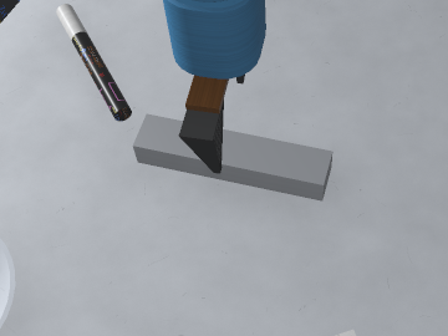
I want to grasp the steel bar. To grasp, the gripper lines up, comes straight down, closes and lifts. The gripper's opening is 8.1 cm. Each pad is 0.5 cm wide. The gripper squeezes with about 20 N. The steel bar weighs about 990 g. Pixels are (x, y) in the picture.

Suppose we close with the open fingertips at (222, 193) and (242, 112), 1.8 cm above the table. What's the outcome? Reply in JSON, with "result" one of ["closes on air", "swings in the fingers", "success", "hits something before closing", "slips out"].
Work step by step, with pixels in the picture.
Way in: clear.
The fingers overlap it by 0.6 cm from their tips.
Width at the pads: 3.3 cm
Once gripped, the pads press on it about 5° from head-on.
Weight: about 990 g
Center of mass: (233, 156), 0.0 cm horizontally from the middle of where it's gripped
The pads can hold that.
Answer: {"result": "success"}
